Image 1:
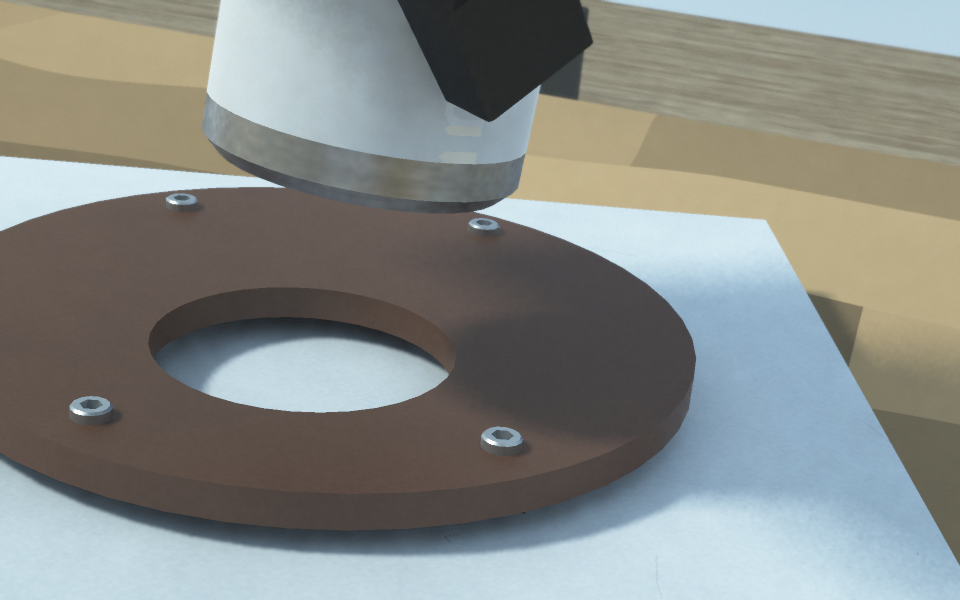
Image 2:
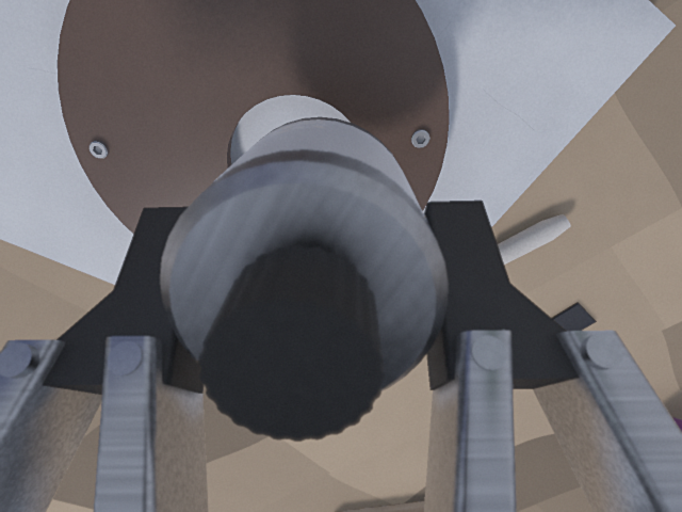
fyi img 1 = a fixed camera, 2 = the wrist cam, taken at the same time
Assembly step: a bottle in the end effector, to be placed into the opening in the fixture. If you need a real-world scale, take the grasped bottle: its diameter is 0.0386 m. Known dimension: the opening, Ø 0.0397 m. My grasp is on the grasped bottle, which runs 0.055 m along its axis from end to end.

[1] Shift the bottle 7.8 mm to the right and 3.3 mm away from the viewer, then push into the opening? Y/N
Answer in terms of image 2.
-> No. That move goes the wrong way. Swing the bottle's back end 2.1 degrees to the right and 7.1 degrees away from the viewer, pivoting on its leading end. Move the bottle 7.8 mm to the left and 3.3 mm away from the viewer. Then slide it straight in.
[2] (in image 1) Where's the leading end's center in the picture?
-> [359, 168]
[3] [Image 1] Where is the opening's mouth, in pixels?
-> [303, 344]
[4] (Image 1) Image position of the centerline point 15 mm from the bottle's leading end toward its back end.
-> [381, 46]
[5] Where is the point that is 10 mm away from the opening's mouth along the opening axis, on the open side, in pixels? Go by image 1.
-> [308, 273]
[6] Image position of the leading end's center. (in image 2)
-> [321, 204]
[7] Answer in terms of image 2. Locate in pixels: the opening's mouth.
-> [297, 168]
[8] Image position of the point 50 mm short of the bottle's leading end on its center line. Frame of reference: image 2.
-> [297, 345]
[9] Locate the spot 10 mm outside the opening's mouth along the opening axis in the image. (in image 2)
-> [293, 182]
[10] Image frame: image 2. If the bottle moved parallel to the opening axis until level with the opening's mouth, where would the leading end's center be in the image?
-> [326, 163]
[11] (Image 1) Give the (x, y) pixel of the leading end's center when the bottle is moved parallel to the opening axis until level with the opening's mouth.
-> [344, 368]
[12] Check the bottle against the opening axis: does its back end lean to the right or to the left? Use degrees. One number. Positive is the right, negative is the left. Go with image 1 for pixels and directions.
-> 6.3
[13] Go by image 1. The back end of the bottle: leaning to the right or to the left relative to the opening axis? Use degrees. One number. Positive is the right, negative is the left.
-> 6.3
